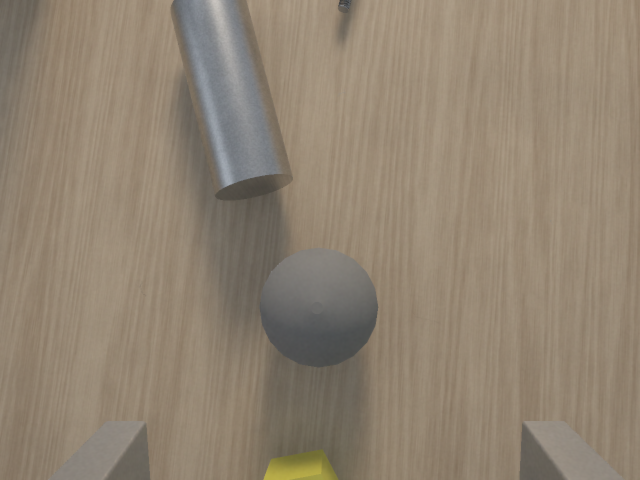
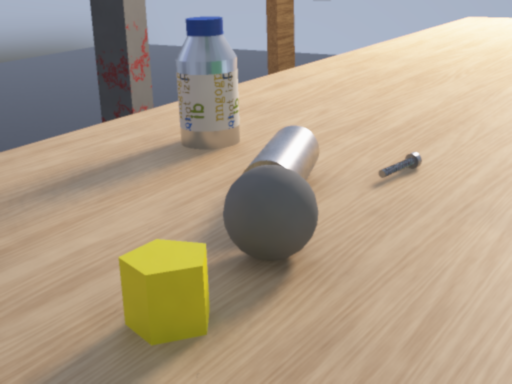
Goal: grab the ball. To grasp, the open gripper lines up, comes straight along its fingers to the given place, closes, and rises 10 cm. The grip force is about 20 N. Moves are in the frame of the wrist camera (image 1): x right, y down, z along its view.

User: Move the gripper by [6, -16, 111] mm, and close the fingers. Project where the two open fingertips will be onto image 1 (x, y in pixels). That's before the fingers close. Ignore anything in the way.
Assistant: [254, 308] and [428, 307]

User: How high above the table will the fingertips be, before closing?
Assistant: 29 mm

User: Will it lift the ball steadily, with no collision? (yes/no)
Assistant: yes

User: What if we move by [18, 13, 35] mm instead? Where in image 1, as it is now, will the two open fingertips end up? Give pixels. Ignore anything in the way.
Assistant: [262, 457] and [535, 457]
